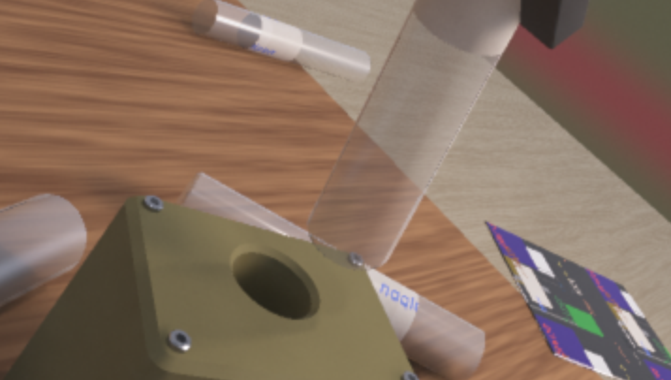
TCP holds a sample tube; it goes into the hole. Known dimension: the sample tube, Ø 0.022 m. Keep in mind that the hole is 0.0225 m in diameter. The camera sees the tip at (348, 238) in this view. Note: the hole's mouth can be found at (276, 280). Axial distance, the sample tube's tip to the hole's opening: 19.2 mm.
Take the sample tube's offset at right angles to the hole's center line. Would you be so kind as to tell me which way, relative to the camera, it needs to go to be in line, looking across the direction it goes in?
Toward the camera
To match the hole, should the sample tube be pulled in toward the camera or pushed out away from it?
Pulled in
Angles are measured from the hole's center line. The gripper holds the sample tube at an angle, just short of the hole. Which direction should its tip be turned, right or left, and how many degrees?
Left, 7.5 degrees
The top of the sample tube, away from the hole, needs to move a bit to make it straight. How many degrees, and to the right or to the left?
7.5° to the right
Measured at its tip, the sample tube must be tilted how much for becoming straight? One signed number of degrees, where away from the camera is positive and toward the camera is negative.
-14.8°
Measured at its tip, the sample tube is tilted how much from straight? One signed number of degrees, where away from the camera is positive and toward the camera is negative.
+14.8°
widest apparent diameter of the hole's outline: 91 px
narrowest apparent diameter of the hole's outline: 50 px
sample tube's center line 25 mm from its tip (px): (388, 161)
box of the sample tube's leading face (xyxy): [310, 208, 385, 269]
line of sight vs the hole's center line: 59.8°
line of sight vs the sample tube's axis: 49.9°
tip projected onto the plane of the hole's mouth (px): (305, 297)
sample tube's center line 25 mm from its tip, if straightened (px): (407, 159)
